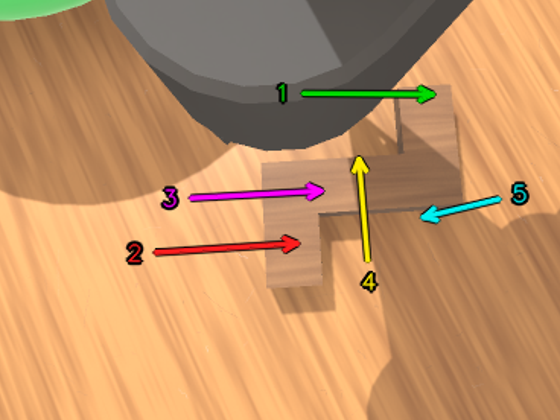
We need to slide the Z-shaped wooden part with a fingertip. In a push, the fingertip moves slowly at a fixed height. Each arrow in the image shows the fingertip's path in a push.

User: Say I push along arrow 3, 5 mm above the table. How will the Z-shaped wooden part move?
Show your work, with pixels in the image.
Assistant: The push goes from (191, 198) to (321, 190).
In the image, it goes mostly right.
The center of mass is at (360, 186).
The push's line passes through the center of mass.
Pushing right, through the center of mass, slides it with almost no turn.
Answer: It slides along with almost no turn.
